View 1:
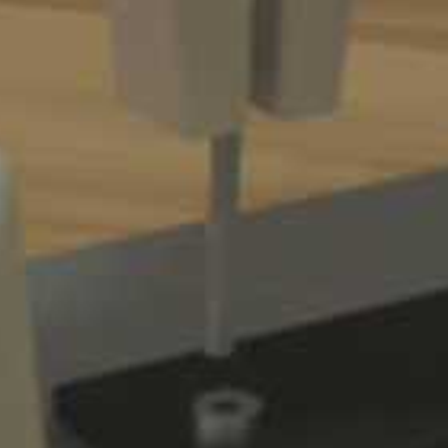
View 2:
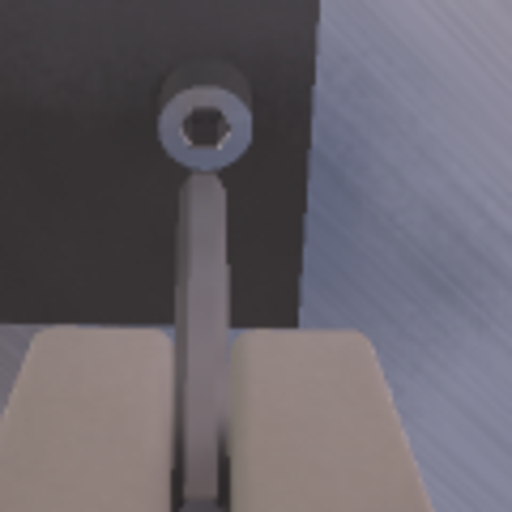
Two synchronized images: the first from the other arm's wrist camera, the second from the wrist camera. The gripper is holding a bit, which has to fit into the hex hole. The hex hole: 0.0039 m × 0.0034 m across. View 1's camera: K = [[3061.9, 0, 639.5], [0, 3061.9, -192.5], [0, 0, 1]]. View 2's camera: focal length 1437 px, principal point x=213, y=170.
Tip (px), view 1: x=218, y=352
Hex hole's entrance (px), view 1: x=227, y=404
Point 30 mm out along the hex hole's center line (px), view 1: x=237, y=140
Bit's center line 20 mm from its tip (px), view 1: x=225, y=176
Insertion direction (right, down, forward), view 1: [-0.07, 0.96, 0.26]
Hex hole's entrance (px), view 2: x=205, y=128
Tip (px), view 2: x=202, y=189
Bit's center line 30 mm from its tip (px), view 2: x=200, y=456
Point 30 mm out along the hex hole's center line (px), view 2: x=205, y=367
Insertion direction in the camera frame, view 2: [0.00, -0.49, 0.87]
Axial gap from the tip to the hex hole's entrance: 5.0 mm
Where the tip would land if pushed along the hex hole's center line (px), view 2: x=202, y=157
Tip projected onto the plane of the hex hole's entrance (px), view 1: x=216, y=395
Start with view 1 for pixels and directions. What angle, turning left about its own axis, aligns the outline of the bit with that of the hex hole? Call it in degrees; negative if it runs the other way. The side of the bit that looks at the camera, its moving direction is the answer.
0.6
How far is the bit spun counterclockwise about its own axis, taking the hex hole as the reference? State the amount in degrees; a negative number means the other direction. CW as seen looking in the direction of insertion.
0.6
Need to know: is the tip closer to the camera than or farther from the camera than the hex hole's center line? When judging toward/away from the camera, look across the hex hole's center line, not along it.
Farther
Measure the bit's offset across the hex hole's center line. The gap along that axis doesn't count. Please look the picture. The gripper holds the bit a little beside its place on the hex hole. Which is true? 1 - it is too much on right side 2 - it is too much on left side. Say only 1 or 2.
2
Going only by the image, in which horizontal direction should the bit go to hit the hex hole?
Rightward
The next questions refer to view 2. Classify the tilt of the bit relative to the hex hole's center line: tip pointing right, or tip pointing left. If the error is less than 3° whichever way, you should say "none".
none
